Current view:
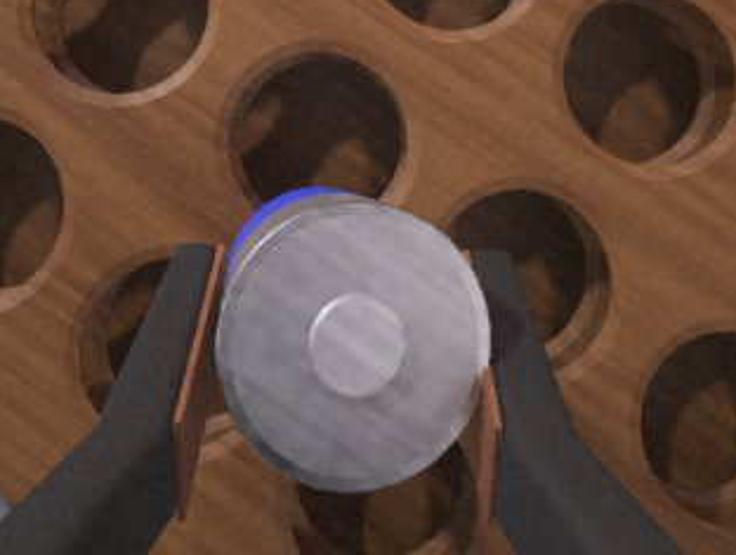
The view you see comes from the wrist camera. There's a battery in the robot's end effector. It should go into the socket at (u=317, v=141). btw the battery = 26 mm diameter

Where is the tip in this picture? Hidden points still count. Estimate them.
(316, 278)

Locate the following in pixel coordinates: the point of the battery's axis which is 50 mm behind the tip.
(356, 343)

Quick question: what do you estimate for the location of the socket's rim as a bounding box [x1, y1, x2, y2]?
[227, 51, 407, 234]

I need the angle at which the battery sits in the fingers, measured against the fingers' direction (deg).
29 degrees

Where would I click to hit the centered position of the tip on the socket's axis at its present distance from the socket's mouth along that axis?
(317, 141)

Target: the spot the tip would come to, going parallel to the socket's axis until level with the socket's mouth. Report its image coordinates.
(316, 277)

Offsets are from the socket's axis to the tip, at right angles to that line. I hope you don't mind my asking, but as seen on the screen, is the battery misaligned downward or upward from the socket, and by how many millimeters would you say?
Downward, 19.5 mm

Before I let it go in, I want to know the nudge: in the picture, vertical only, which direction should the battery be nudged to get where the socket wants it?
Up

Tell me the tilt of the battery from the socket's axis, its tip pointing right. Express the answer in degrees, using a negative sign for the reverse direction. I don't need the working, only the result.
-6

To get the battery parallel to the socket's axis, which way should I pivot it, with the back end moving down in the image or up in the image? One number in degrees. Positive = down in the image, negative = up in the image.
1

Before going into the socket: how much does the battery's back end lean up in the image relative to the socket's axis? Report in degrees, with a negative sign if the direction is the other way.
1
